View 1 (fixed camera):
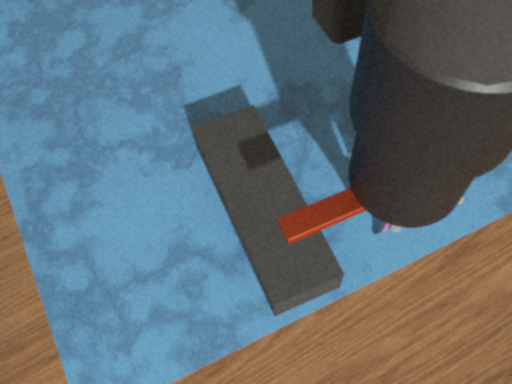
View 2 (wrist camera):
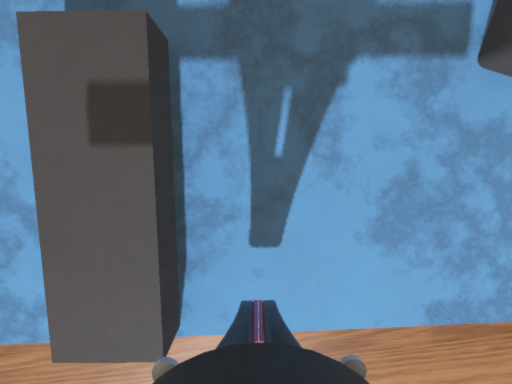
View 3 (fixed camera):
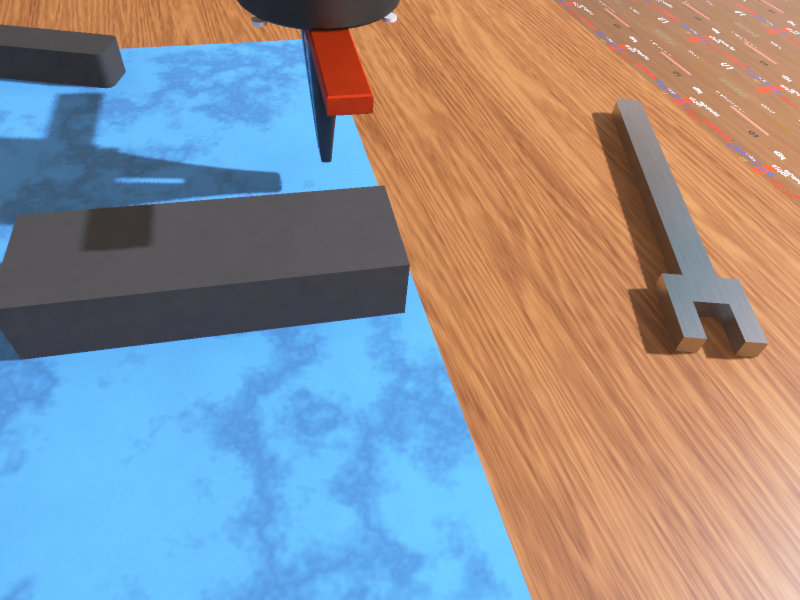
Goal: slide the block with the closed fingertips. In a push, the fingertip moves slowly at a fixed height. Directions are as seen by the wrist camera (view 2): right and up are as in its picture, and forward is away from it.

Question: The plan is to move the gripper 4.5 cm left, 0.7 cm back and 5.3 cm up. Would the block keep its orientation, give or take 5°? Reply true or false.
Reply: false

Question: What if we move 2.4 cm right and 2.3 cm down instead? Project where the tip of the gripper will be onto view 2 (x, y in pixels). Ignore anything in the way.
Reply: (316, 361)
